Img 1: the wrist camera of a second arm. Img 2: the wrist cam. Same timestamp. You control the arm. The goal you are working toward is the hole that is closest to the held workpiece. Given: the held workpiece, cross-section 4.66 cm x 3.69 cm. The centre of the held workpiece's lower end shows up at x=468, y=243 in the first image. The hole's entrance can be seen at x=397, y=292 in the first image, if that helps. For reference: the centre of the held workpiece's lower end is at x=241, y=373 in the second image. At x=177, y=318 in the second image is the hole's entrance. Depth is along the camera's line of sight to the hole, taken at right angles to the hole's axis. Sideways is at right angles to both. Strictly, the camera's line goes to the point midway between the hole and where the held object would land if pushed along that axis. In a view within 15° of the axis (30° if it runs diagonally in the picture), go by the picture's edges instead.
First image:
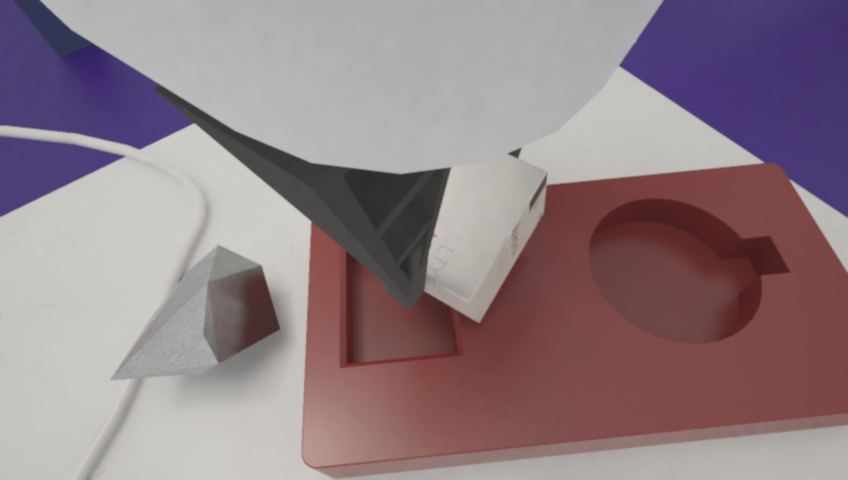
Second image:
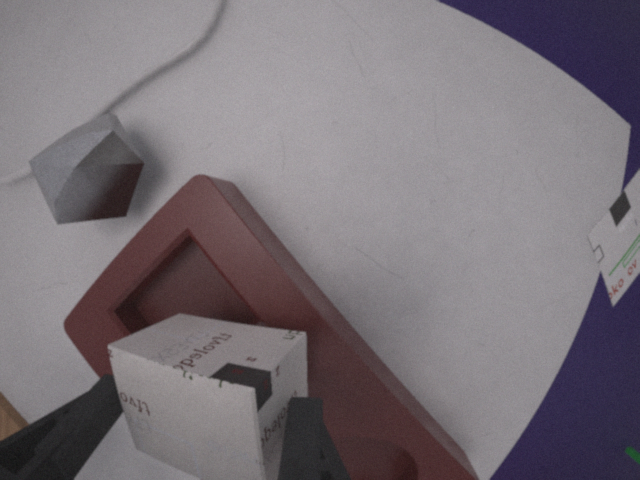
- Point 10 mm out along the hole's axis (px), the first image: x=394, y=280
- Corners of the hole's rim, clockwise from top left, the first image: x=344, y=242, x=442, y=232, x=457, y=350, x=345, y=362
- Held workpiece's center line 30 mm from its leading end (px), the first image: x=457, y=213
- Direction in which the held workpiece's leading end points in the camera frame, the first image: [0.19, 0.32, 0.93]
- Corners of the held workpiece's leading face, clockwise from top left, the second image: x=182, y=315, x=304, y=333, x=307, y=428, x=195, y=400
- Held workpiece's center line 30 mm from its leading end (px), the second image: x=189, y=420
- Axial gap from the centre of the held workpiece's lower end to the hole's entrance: 11 mm
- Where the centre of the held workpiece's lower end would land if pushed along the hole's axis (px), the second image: x=248, y=359
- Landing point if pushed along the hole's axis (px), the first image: x=467, y=257
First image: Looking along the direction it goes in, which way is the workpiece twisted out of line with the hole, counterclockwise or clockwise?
It's twisted 39° clockwise out of line.
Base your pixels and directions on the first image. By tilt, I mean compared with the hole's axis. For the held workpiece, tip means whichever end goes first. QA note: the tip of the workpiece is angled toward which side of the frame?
Right
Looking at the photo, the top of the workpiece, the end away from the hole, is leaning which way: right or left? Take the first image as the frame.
left
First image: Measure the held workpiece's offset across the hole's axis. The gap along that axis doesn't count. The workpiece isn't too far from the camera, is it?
Yes, it is.
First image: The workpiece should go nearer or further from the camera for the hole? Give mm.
Nearer, 13 mm.
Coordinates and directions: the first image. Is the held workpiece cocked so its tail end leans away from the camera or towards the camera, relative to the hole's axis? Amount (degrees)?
Towards, 12 deg
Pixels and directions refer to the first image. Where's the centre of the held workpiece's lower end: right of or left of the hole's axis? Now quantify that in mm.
Right, 27 mm
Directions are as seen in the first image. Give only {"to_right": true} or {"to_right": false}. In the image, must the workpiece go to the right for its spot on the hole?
{"to_right": false}
